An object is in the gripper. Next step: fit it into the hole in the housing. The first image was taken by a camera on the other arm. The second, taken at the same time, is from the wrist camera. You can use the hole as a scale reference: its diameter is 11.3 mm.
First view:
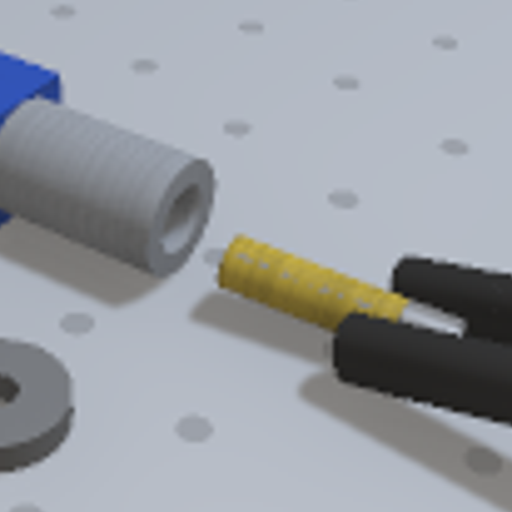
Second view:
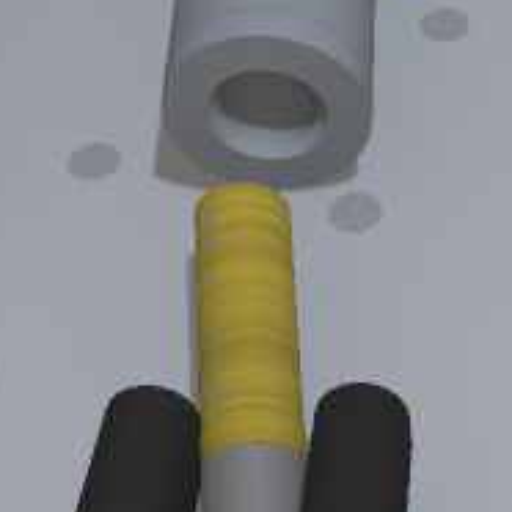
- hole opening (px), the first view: (182,219)
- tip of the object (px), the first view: (228,260)
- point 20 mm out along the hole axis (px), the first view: (274,256)
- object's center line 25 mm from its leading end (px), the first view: (353,309)
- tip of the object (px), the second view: (242,211)
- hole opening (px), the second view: (267,116)
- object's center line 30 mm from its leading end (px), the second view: (253,438)
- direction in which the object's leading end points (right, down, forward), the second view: [-0.14, -0.83, 0.53]
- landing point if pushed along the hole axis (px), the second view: (249,135)
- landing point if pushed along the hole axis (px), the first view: (174,237)
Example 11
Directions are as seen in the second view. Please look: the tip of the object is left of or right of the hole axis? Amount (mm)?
left, 1.9 mm
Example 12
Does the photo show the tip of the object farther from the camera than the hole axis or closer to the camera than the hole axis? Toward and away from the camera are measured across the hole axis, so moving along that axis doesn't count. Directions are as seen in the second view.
farther
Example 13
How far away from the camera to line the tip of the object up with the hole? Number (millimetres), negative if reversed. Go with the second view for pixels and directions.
-3.3
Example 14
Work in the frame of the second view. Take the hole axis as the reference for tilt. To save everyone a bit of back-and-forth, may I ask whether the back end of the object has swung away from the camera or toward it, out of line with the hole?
Away
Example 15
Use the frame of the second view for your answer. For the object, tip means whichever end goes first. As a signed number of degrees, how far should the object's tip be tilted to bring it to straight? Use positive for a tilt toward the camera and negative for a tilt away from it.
-1.9°
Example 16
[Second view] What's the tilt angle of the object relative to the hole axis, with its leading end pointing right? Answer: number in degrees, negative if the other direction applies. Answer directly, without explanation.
-5.8
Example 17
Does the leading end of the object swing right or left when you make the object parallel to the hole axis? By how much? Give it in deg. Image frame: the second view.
right, 5.8°
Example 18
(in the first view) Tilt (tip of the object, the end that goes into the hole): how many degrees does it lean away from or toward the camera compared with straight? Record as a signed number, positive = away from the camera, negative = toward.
-6.0°
